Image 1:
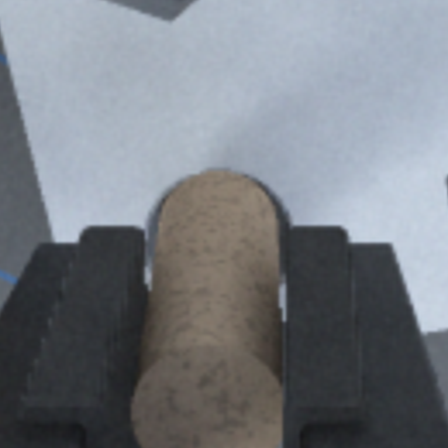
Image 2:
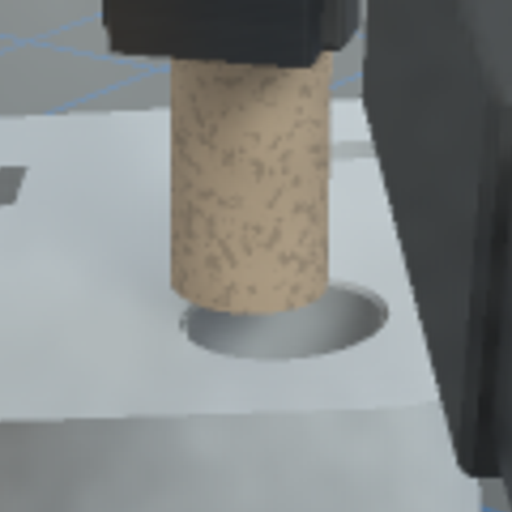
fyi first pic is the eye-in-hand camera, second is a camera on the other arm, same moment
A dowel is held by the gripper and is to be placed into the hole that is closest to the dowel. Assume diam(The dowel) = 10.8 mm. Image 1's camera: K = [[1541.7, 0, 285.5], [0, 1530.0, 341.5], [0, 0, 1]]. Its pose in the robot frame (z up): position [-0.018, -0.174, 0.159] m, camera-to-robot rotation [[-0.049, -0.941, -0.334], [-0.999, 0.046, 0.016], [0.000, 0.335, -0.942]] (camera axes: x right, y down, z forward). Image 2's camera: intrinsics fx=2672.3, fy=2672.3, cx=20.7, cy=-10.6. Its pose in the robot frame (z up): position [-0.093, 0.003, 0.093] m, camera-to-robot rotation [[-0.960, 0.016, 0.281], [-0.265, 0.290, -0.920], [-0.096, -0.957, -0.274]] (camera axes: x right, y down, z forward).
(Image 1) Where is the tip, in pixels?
(218, 226)

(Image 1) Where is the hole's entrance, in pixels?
(219, 243)

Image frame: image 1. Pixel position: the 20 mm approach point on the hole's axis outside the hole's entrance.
(209, 310)

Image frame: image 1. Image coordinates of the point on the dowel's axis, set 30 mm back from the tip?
(211, 362)

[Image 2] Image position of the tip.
(248, 283)

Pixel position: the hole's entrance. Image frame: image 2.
(284, 316)

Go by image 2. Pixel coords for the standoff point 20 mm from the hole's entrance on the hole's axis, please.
(263, 41)

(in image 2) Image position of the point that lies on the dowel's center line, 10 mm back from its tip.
(250, 146)

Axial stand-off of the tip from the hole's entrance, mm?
2.4 mm

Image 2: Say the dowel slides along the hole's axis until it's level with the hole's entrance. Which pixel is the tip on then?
(251, 315)

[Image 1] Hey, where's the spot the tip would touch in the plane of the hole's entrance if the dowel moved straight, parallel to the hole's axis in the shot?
(219, 219)

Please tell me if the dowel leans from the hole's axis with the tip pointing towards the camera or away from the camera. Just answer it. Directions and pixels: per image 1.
towards

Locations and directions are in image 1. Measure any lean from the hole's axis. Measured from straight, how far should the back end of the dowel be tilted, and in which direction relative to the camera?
4°, toward the camera

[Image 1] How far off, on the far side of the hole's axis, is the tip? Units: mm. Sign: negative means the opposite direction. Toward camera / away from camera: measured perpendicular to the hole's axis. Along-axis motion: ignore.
-2.3

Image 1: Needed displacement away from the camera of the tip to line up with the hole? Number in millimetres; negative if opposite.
2.3

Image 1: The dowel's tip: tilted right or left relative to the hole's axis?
left

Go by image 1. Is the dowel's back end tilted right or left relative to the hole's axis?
right
